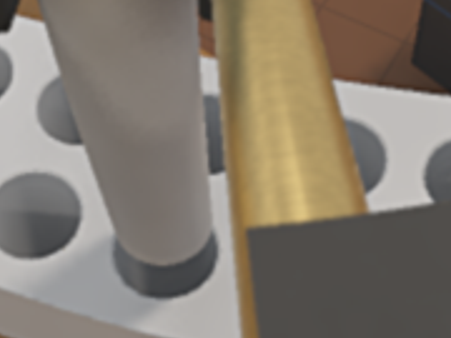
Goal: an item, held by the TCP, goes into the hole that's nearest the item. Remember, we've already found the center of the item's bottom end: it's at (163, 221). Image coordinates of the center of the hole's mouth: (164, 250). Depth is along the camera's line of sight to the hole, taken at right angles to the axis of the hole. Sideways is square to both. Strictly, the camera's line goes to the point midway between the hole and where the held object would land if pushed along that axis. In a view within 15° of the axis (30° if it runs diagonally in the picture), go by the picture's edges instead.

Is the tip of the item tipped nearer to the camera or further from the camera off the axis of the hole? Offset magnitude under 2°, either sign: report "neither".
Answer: Further
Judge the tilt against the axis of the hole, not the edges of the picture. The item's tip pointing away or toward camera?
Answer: away
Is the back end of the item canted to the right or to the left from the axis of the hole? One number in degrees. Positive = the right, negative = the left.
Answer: 1
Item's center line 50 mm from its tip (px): (140, 118)
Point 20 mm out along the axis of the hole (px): (154, 217)
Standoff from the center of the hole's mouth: 17 mm
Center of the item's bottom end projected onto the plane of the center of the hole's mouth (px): (171, 249)
